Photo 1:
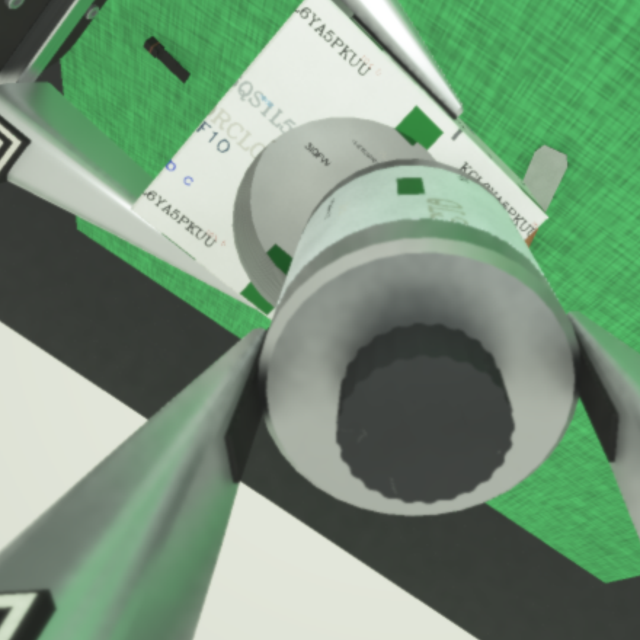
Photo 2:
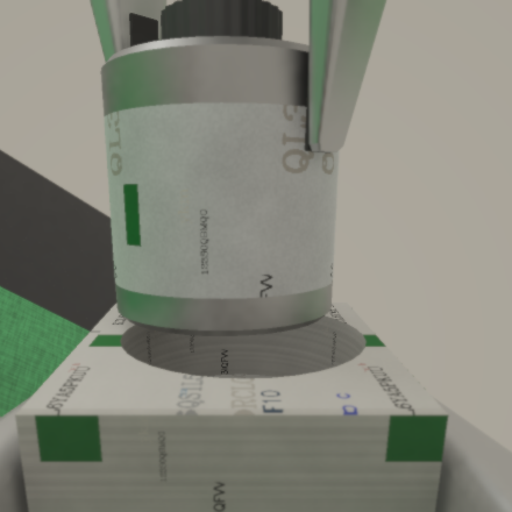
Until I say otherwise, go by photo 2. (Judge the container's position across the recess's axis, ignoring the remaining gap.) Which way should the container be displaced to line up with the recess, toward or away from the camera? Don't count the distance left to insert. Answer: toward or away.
toward

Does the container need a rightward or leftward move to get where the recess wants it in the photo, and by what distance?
Rightward, 5 mm

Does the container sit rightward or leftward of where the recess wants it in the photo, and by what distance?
Leftward, 5 mm

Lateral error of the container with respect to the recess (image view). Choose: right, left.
Left
